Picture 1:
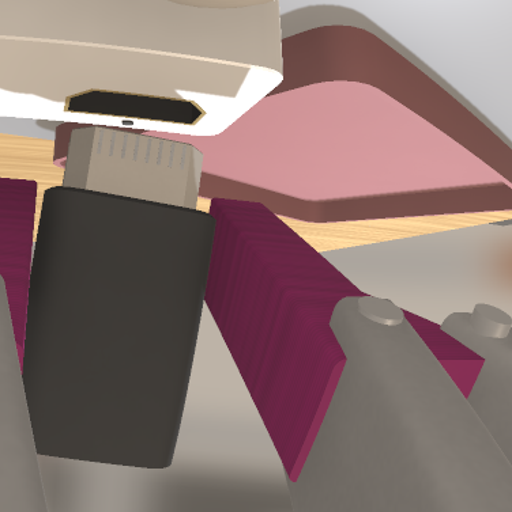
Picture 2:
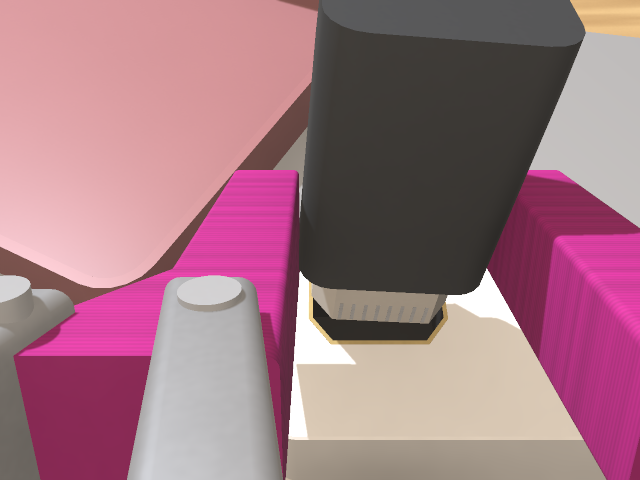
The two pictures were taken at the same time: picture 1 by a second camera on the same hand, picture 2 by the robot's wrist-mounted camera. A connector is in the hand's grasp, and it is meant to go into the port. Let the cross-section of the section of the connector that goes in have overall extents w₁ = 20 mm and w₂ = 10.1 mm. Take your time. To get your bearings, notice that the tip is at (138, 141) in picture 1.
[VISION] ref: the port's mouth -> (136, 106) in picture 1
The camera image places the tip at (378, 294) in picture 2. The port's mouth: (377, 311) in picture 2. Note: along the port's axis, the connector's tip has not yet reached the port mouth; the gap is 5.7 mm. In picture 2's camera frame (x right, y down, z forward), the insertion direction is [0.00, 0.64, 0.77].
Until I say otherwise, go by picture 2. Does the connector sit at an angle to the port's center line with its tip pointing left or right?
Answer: Left
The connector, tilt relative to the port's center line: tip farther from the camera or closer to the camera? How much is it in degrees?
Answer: Closer, 3°
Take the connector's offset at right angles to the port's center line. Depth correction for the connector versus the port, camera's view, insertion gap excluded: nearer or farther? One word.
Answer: farther
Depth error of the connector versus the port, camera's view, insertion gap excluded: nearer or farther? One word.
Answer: nearer
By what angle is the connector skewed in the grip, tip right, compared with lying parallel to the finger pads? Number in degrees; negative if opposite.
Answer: -5
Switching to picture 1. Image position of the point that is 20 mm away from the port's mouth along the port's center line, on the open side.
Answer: (128, 236)
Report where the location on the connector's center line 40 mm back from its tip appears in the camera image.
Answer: (94, 406)
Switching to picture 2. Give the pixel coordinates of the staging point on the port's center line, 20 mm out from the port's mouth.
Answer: (388, 228)
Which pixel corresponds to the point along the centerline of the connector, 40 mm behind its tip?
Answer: (436, 57)
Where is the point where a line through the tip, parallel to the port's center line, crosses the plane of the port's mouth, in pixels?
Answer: (375, 315)
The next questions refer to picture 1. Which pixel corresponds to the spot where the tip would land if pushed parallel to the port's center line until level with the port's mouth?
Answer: (139, 105)
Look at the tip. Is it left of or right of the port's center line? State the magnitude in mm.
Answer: Right, 0.5 mm
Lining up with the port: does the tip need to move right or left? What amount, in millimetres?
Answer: Left, 0.5 mm
